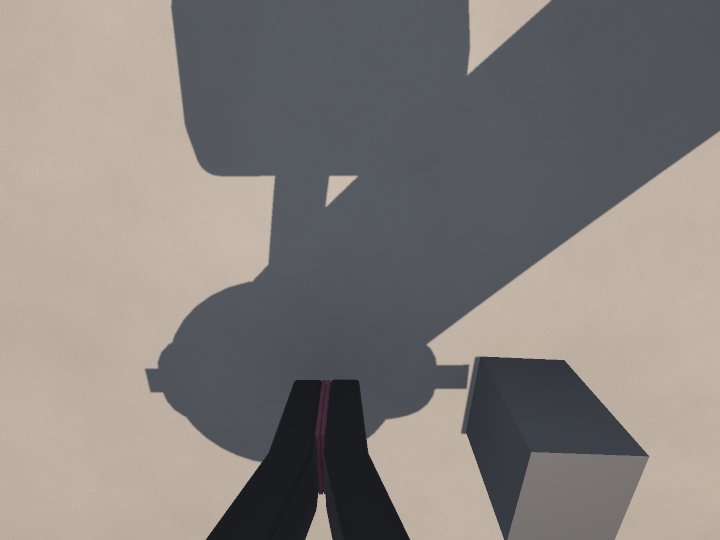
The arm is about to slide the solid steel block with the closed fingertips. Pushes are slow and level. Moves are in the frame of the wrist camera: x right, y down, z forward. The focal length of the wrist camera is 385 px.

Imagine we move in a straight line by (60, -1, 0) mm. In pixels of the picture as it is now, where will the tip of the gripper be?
(520, 405)

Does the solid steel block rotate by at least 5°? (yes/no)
yes
